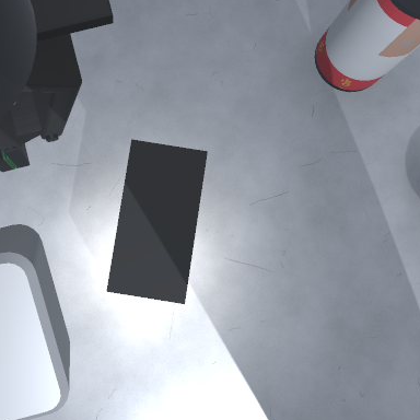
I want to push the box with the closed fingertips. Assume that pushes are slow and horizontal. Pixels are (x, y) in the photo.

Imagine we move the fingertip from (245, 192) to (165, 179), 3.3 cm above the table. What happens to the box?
It slides, and turns counterclockwise by about 45° (seen from above).
